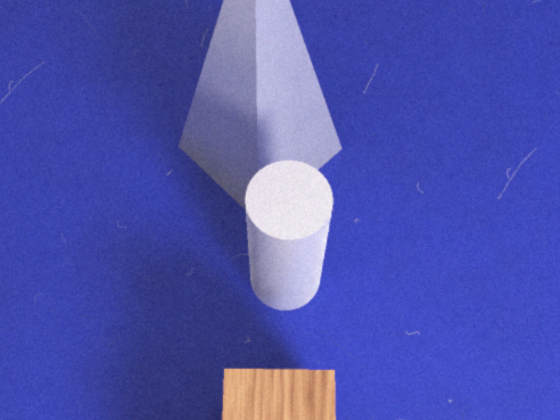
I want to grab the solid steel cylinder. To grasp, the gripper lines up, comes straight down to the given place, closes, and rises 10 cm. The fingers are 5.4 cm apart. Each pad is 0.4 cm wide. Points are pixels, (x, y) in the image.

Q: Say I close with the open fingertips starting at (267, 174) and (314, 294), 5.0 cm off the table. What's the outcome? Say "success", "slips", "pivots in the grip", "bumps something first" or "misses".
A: success
